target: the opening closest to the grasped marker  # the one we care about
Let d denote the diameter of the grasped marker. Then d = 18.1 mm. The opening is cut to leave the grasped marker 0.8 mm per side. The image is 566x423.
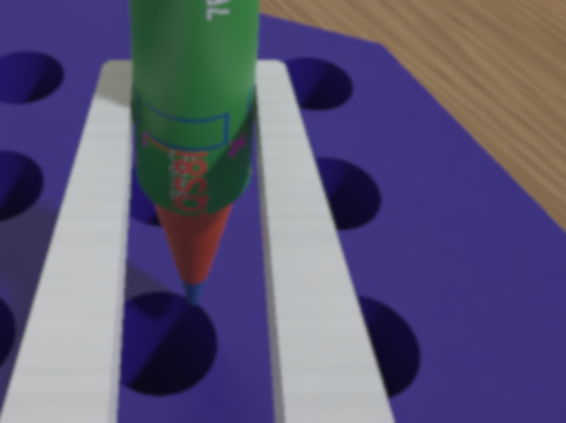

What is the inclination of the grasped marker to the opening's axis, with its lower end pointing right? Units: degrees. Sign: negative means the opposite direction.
+1
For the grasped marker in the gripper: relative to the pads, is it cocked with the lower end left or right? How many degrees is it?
0°
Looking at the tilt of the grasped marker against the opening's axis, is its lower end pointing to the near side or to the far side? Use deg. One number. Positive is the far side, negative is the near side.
+10
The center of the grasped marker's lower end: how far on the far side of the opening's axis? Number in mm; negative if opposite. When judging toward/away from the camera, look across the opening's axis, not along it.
+6.2
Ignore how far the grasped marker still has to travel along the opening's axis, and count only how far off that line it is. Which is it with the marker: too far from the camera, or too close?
Too far from the camera, 6.2 mm.
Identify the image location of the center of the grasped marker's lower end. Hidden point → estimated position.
x=193, y=300
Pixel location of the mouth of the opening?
x=159, y=340
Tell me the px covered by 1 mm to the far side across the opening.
5.3
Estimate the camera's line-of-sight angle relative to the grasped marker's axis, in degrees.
32°
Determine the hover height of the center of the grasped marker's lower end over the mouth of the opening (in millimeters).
2.3 mm
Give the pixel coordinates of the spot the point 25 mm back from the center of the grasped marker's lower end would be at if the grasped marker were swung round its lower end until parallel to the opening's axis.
x=197, y=186
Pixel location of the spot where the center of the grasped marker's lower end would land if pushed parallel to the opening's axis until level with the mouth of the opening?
x=192, y=310
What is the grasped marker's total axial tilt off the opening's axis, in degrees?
10°
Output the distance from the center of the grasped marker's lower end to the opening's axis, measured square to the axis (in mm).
8.3 mm
